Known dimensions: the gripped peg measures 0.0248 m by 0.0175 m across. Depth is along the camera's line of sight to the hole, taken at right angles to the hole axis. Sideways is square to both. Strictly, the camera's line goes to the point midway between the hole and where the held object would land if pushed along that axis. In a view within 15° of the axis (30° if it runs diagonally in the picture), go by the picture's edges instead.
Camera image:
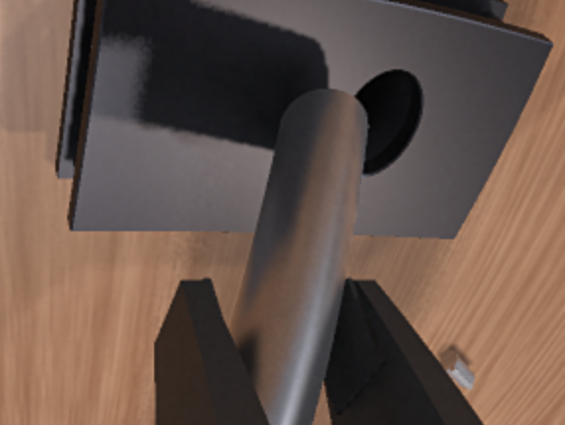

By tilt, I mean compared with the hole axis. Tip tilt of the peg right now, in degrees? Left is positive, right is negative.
-32°
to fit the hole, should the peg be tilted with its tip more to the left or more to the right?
left
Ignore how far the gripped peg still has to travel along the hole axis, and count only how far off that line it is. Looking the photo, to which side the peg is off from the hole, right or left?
Left
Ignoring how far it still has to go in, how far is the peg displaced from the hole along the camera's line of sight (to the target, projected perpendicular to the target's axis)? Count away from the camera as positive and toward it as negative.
-15 mm
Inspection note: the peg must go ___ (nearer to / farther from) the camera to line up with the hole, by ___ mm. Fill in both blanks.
Farther from, 15 mm
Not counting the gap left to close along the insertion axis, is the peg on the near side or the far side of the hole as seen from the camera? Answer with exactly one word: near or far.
near
